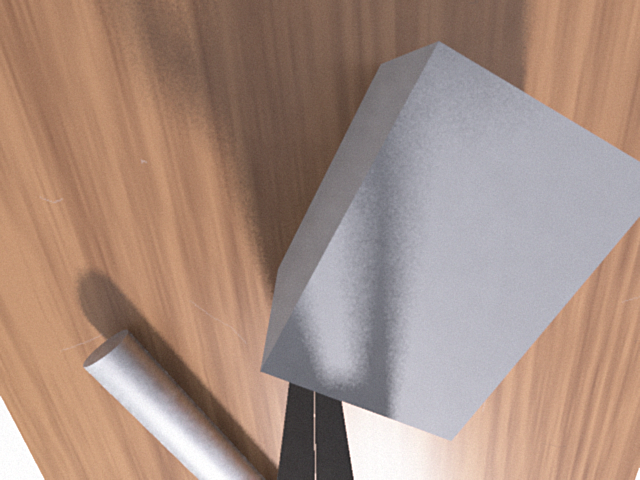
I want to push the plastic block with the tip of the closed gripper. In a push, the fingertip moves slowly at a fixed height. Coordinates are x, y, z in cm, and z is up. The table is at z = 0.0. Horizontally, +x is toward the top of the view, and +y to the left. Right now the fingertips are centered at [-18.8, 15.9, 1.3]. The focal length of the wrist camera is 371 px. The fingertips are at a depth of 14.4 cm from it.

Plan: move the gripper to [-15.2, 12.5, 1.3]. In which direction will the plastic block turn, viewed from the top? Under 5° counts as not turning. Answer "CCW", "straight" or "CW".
CCW

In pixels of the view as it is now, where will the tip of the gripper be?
[408, 298]

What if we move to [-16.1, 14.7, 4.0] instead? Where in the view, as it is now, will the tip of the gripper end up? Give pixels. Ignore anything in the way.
[355, 374]

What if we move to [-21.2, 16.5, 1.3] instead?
[300, 426]

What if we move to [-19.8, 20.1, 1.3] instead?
[207, 404]

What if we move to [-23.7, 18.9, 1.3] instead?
[246, 472]

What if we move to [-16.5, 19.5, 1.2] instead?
[215, 332]
